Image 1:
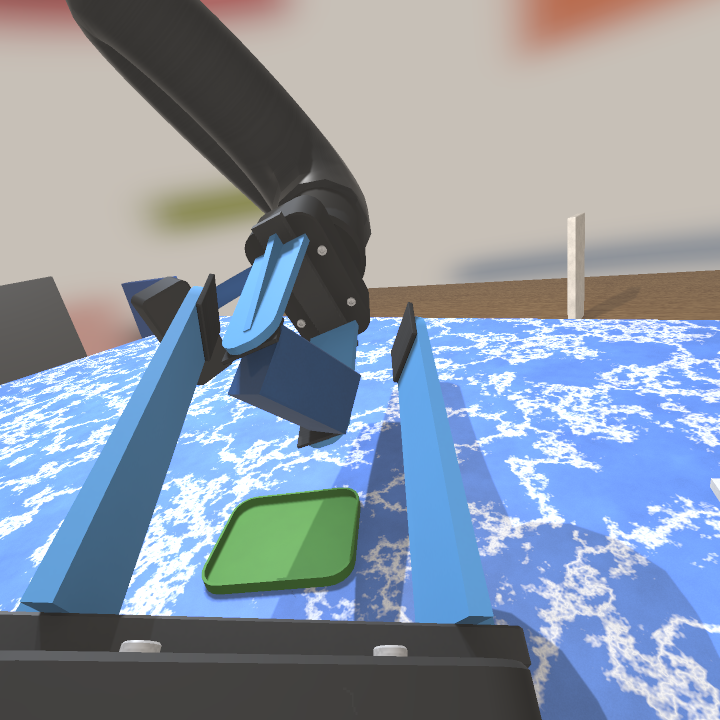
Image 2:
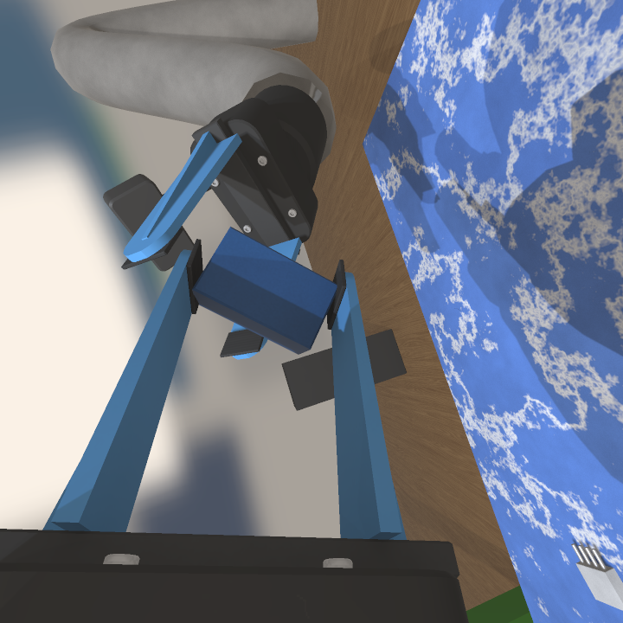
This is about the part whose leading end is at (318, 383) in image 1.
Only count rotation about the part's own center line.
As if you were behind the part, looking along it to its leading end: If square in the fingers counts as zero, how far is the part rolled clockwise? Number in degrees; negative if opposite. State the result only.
20
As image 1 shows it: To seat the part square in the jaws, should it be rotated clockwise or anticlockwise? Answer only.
clockwise
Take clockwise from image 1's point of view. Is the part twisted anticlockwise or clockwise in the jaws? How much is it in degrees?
anticlockwise, 20°
